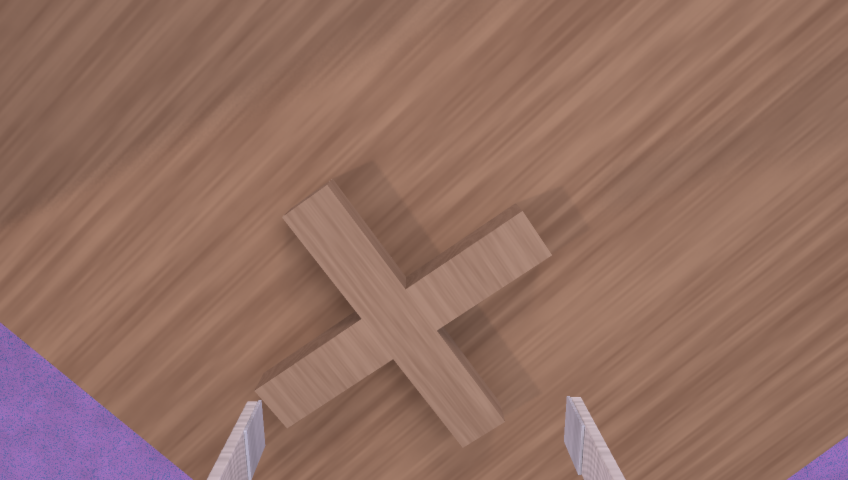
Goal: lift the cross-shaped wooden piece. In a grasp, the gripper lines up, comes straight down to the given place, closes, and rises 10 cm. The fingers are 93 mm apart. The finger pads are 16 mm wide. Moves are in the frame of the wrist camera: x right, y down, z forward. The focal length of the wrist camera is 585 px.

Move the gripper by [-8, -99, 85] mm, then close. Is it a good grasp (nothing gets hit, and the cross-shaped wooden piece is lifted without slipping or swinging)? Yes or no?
No

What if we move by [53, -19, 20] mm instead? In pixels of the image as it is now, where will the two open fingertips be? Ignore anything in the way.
[433, 347] and [703, 344]

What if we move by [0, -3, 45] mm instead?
[295, 377] and [537, 374]
